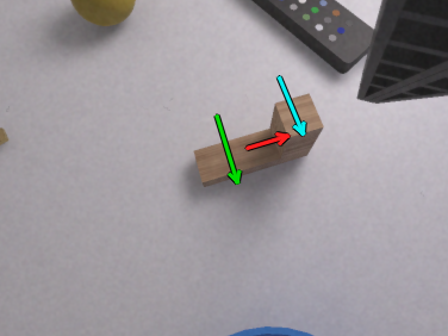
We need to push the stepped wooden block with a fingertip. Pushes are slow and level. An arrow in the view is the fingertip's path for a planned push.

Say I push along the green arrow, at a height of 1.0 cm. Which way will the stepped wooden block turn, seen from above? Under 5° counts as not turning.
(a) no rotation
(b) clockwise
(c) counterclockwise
c
